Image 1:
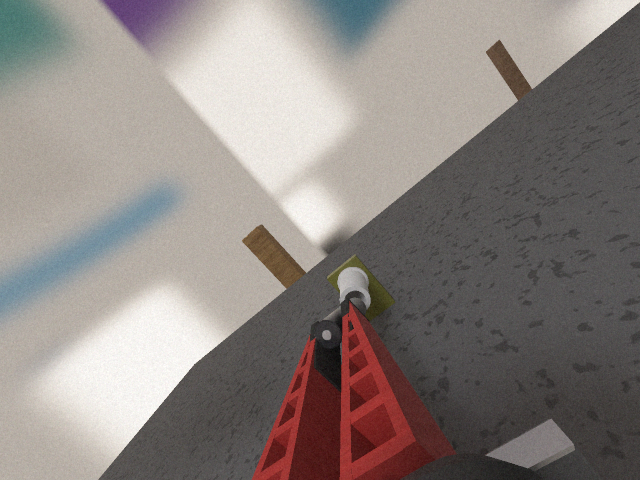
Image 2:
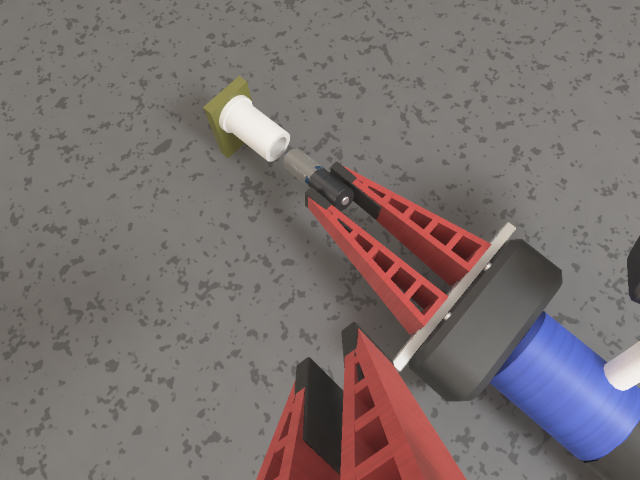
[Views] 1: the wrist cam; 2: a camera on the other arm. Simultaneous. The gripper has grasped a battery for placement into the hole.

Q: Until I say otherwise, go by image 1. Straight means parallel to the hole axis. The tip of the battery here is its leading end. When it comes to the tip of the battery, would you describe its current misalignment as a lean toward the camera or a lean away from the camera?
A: Away
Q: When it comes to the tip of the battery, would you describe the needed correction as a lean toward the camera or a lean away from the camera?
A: Toward
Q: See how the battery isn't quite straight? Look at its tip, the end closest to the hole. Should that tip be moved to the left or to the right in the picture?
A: Left
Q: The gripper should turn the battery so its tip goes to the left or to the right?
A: So the tip goes to the left.
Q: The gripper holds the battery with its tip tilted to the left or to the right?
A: The tip is tilted to the right.
